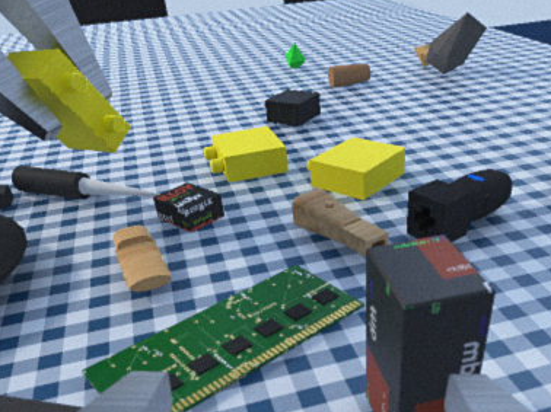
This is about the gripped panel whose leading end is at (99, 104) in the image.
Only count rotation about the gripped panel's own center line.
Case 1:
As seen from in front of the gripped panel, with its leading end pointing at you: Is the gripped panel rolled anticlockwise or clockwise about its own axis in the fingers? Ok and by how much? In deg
21° anticlockwise
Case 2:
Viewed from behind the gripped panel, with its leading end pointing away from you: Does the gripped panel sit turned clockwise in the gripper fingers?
Yes
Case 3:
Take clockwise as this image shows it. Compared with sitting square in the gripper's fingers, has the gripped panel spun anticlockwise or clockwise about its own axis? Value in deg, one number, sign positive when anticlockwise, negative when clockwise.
21
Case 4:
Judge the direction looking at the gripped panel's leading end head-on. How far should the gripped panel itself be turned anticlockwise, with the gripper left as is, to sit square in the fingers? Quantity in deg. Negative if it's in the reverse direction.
-21
